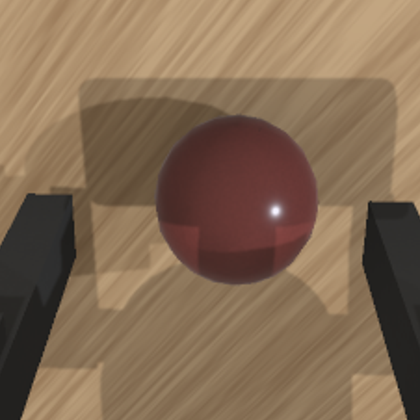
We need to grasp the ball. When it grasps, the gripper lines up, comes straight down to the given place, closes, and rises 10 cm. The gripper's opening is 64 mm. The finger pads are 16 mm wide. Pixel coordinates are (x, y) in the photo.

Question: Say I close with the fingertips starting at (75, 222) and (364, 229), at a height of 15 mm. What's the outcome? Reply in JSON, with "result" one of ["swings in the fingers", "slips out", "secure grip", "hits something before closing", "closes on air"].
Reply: {"result": "secure grip"}
